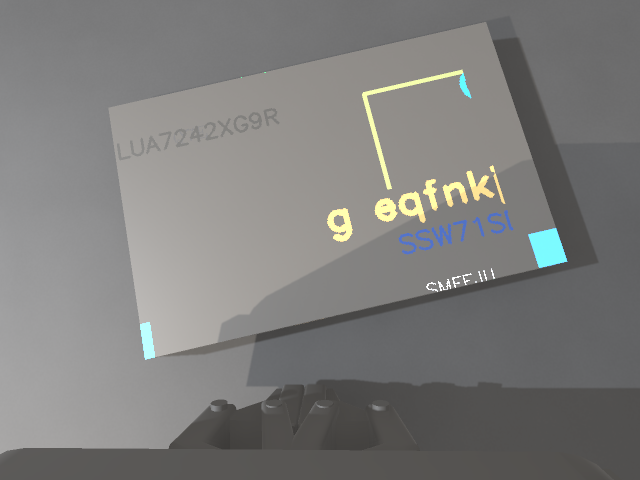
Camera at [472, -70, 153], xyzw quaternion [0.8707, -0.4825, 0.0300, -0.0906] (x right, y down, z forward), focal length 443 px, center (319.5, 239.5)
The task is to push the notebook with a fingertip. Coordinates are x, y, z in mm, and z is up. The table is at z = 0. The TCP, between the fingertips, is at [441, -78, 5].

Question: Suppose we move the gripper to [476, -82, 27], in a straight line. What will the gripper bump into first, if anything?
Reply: Nothing

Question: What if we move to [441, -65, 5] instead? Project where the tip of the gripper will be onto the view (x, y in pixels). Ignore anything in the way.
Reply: [273, 401]

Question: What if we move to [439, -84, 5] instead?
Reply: [319, 440]
